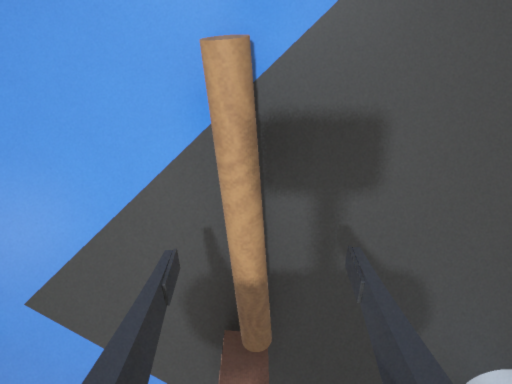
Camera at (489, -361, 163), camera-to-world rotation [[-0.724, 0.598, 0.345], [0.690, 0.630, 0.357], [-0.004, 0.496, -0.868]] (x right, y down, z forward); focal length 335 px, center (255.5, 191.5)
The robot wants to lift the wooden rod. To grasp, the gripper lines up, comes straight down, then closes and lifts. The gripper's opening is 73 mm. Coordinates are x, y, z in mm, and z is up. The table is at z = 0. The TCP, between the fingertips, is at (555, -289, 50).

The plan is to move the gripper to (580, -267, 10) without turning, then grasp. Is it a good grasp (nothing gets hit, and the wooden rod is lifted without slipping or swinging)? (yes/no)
yes

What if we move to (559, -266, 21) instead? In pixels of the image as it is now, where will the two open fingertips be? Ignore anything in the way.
(217, 249) and (352, 247)
